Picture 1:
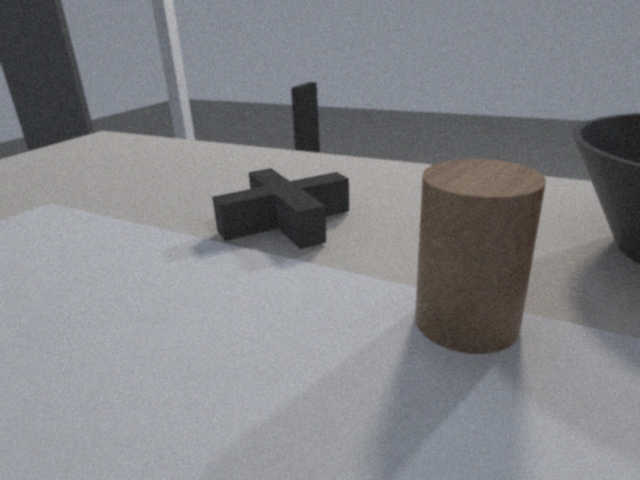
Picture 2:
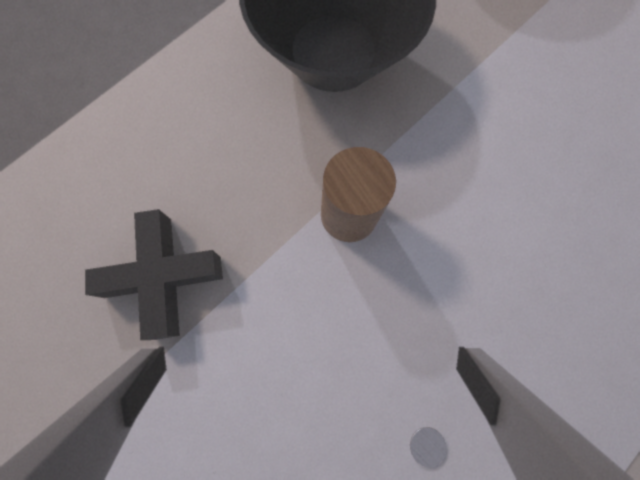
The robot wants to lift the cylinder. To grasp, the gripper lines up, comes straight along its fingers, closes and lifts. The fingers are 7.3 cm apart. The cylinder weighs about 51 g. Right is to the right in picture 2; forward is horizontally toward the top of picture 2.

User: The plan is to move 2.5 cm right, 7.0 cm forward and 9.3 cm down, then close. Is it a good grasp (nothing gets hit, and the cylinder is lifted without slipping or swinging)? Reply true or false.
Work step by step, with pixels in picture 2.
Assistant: Open fingertips: (291, 211) and (426, 211)
Their height above the table: 6.8 cm
Way in: clear.
Between the pads: nothing. They close 0.4 cm short of it.
Answer: false
